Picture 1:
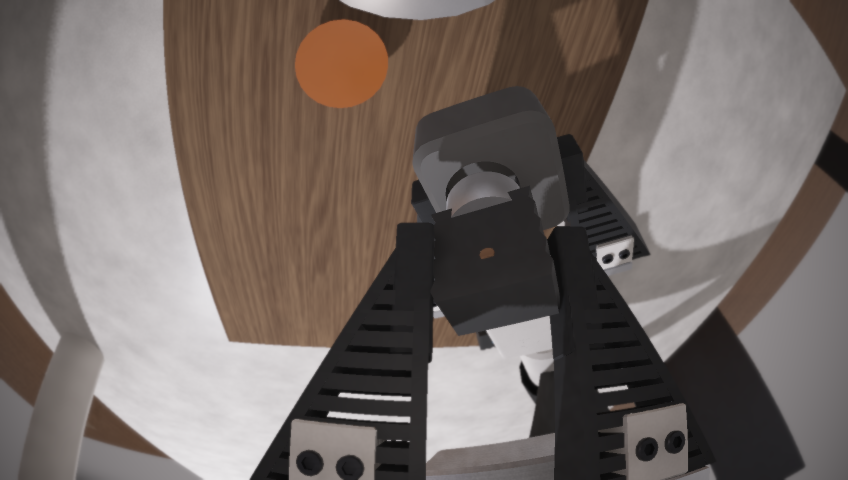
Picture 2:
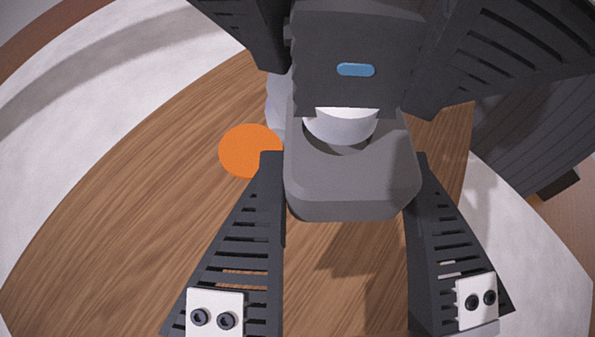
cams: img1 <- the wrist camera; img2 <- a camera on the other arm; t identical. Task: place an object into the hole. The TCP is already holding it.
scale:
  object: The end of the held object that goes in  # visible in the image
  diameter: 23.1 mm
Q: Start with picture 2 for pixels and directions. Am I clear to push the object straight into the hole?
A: Yes. It's lined up and straight, so slide it straight in.
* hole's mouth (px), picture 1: [483, 193]
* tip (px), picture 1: [484, 202]
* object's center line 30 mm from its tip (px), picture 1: [496, 280]
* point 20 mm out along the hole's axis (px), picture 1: [490, 239]
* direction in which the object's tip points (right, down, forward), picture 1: [0.02, -0.71, 0.70]
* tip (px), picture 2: [339, 116]
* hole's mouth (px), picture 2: [338, 125]
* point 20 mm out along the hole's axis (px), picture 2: [346, 77]
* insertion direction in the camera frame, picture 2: [0.01, 0.49, 0.87]
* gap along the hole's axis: 4 mm
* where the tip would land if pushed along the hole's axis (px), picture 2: [338, 125]
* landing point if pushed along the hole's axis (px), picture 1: [483, 193]
